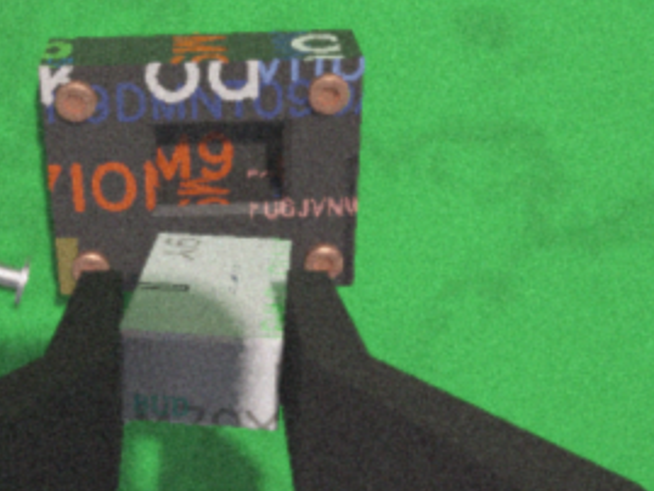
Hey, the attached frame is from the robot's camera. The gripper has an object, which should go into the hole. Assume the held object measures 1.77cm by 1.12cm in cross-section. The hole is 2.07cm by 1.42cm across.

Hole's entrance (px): [219, 169]
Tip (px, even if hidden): [224, 273]
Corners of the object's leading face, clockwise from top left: [164, 236], [286, 242], [283, 310], [164, 303]
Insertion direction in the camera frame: [0.00, -0.44, 0.90]
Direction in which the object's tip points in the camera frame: [0.13, -0.29, 0.95]
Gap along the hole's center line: 28.0 mm
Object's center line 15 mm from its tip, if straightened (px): [228, 338]
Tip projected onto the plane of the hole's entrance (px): [219, 180]
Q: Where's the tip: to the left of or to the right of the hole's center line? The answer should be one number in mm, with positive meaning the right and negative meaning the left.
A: -0.2
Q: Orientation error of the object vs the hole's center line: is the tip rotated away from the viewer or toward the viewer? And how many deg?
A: 9.0° away
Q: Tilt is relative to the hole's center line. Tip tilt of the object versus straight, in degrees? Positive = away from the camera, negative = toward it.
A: +9.0°
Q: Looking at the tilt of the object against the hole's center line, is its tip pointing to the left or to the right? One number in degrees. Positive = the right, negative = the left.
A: 6.8
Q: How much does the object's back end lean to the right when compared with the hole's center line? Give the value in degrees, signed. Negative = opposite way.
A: -6.8
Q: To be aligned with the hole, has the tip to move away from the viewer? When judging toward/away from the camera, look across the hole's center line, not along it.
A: No
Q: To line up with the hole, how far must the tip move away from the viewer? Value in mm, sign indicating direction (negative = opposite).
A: -2.1
